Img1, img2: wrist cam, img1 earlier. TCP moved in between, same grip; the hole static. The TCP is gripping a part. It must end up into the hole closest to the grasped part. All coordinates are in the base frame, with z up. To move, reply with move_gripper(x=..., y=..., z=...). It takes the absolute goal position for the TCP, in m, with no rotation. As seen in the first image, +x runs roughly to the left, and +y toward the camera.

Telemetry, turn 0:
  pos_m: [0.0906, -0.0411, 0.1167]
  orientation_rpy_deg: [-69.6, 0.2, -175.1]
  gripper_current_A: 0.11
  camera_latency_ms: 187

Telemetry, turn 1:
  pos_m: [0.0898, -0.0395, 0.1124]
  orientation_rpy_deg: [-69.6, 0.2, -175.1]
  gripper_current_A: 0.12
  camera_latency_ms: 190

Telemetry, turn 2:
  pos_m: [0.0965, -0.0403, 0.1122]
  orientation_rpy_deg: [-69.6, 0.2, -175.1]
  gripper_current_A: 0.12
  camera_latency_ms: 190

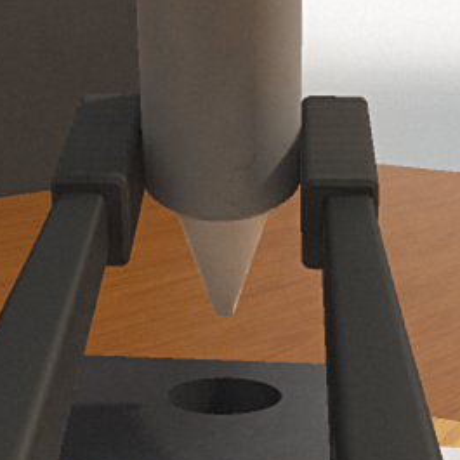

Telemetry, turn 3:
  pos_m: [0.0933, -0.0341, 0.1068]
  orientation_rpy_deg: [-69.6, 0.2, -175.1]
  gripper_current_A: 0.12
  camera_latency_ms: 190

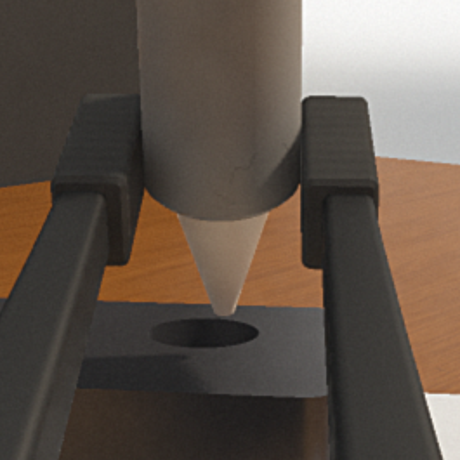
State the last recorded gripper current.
0.12 A
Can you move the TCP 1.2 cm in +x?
move_gripper(x=0.1053, y=-0.0341, z=0.1068)
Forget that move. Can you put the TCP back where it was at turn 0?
move_gripper(x=0.0906, y=-0.0411, z=0.1167)
